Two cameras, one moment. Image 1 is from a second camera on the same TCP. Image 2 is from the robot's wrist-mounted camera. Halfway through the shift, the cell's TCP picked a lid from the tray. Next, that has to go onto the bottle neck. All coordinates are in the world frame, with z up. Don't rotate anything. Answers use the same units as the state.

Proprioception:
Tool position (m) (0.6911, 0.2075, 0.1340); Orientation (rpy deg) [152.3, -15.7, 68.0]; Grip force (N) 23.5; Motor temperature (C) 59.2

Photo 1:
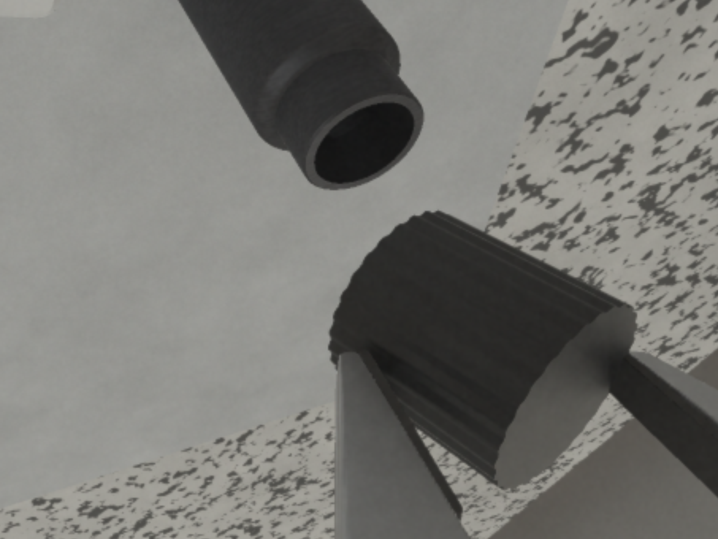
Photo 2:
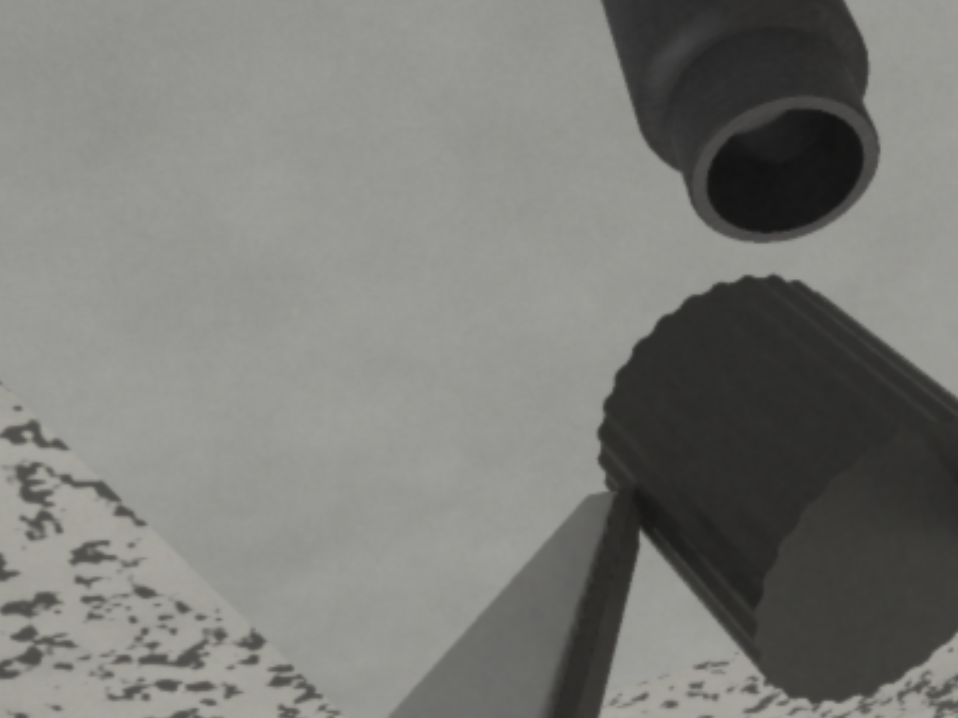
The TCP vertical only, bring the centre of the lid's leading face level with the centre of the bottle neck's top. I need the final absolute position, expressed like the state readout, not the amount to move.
(0.6911, 0.2075, 0.0921)

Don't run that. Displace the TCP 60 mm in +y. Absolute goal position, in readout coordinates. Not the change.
(0.6911, 0.2675, 0.1340)
